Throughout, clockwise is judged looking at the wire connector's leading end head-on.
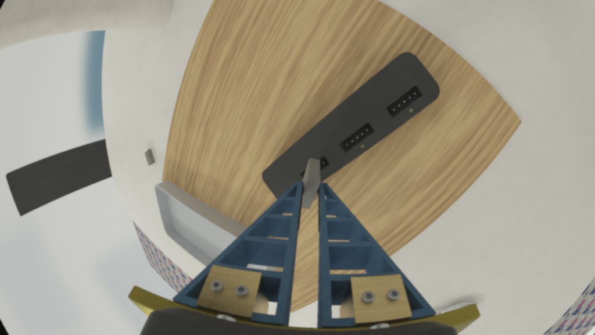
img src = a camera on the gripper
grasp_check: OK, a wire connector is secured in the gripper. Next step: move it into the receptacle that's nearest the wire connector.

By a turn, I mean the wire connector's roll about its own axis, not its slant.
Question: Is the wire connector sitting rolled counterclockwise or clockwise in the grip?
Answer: counterclockwise
